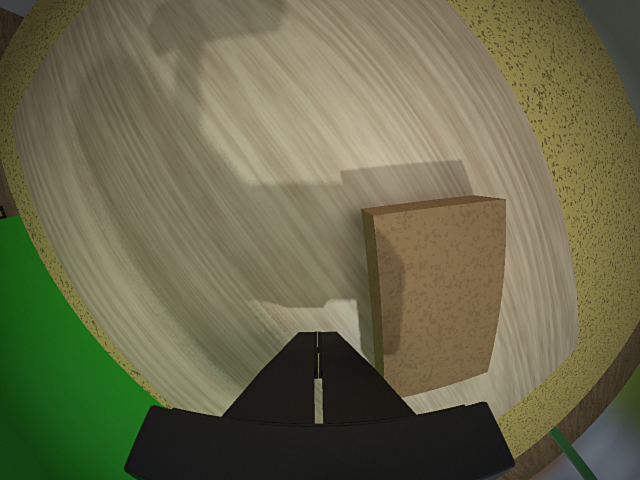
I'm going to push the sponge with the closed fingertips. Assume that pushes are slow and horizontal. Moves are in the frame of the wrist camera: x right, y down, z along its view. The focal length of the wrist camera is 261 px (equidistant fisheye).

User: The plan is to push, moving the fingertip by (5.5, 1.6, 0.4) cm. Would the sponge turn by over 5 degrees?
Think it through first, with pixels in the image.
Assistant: The push goes from (317, 334) to (420, 353).
In the image, it goes mostly right.
The center of mass is at (436, 301).
The push's line passes below the center of mass.
Pushing right, below the center of mass, turns it counterclockwise.
Answer: Yes.

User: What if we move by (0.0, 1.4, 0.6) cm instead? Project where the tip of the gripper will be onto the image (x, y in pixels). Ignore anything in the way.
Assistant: (317, 353)
